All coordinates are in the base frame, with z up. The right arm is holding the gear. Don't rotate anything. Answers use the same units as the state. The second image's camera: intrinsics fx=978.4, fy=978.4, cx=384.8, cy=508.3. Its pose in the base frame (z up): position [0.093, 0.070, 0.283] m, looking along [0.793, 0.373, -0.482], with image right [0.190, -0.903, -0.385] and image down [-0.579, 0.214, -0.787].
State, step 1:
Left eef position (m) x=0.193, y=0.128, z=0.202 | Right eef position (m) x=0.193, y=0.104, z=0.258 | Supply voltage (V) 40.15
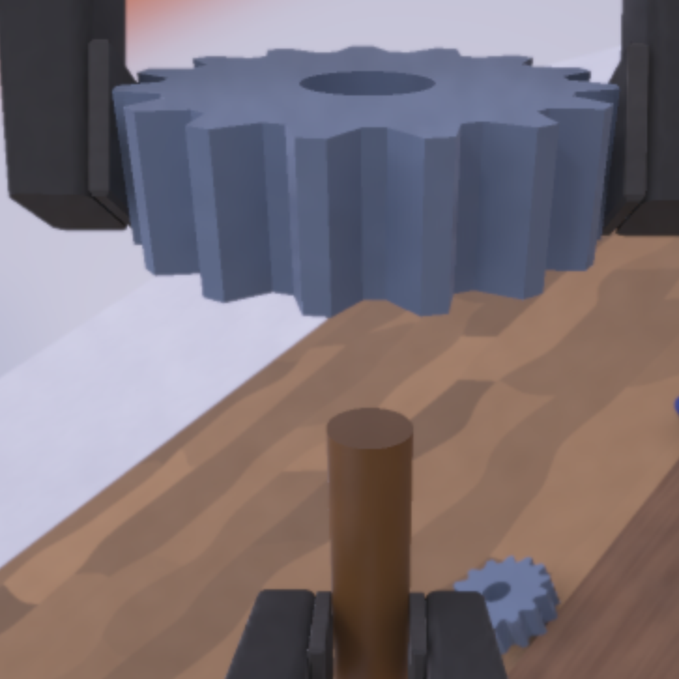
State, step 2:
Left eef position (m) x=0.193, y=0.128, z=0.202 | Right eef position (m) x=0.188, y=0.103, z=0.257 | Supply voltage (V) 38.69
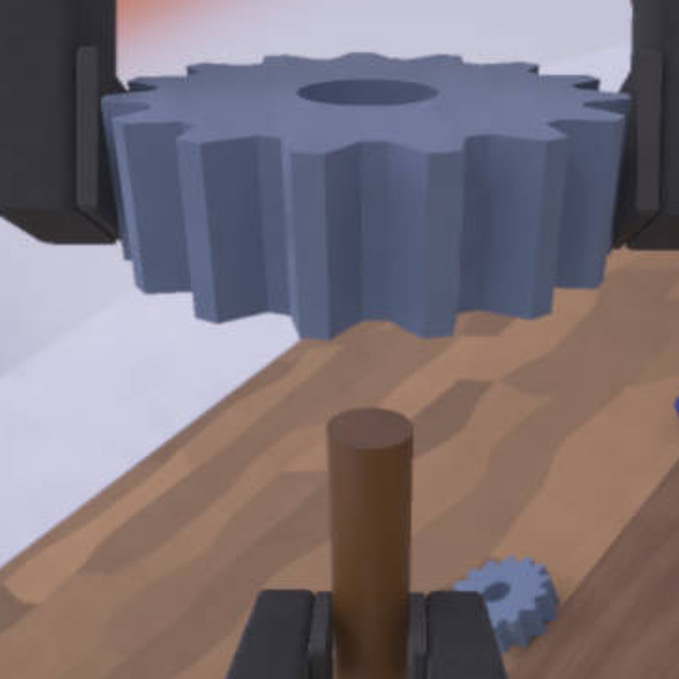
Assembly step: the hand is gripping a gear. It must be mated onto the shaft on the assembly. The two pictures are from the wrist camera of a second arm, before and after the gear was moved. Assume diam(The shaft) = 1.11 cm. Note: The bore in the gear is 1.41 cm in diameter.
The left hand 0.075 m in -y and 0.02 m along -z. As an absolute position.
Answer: x=0.193, y=0.053, z=0.182
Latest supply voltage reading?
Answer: 38.69 V
